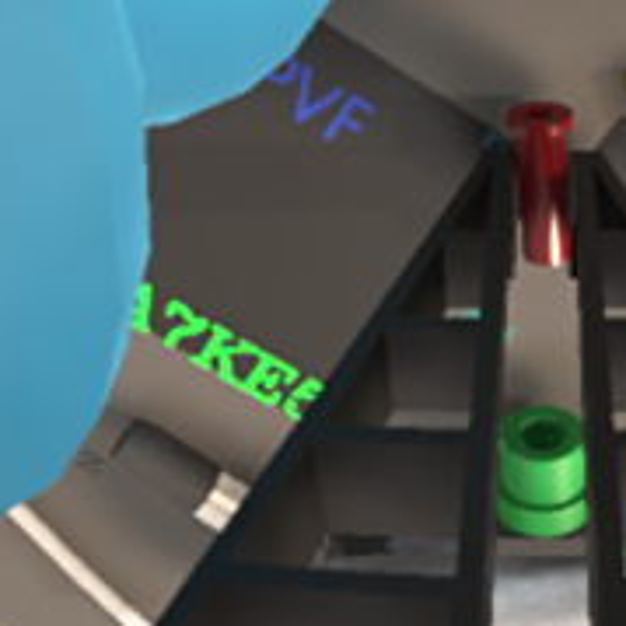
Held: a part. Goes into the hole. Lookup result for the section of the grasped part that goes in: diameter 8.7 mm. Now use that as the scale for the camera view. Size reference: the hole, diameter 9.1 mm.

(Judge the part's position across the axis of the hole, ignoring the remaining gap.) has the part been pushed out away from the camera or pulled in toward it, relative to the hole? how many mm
pushed out away from the camera, 2 mm
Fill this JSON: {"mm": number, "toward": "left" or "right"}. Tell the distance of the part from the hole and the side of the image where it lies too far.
{"mm": 1, "toward": "right"}
